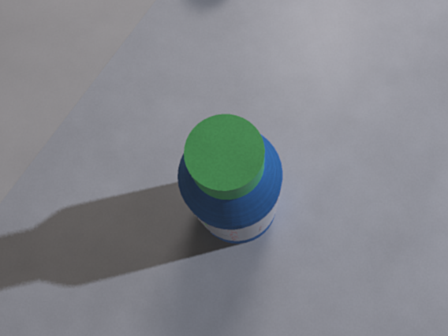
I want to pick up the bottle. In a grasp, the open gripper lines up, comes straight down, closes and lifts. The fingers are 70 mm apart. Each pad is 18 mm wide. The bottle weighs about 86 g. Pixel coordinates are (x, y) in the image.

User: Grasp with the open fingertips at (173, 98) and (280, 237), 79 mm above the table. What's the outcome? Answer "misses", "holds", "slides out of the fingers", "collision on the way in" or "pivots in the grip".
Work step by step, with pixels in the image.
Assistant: Way in: clear.
The fingers overlap it by 17 mm from their tips.
Width at the pads: 28 mm
Once gripped, the pads press on it head-on.
Weight: about 86 g
Center of mass: (233, 188), 1 mm horizontally from the middle of where it's gripped
The pads can hold that.
Answer: holds
